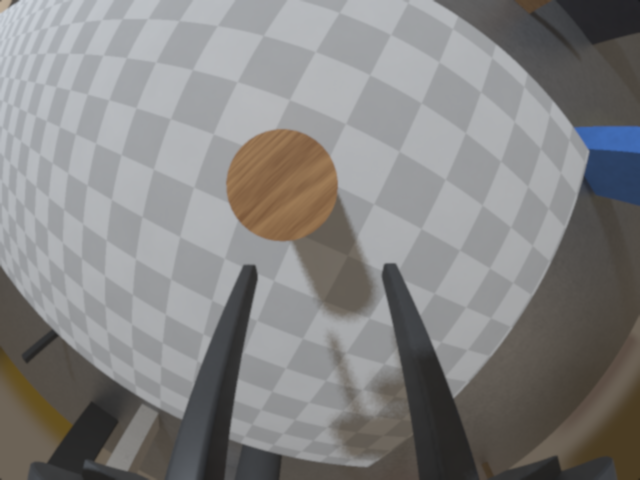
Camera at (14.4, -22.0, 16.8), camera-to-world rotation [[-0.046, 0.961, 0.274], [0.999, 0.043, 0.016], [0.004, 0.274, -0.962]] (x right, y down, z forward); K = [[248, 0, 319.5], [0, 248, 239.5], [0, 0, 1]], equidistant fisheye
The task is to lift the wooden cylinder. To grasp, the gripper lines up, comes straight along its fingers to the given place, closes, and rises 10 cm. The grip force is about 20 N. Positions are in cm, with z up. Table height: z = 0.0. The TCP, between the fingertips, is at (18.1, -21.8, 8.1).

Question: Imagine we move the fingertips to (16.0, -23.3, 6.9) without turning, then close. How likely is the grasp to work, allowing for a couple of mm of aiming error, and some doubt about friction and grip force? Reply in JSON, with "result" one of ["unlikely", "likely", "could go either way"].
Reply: {"result": "likely"}

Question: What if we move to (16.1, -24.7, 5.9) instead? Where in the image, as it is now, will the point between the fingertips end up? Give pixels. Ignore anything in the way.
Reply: (256, 207)

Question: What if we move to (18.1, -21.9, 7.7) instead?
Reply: (316, 267)

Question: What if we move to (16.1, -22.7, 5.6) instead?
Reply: (302, 207)
